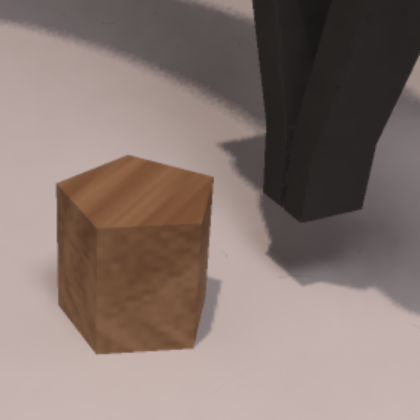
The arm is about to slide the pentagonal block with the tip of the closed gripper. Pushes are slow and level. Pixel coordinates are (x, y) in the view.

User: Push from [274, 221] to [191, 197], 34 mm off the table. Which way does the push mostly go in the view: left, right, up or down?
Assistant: left

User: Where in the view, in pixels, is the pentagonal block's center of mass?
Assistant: [137, 255]

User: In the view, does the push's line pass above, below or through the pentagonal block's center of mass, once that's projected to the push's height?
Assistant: Above it

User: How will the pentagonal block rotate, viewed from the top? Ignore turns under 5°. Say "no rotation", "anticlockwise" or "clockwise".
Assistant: anticlockwise
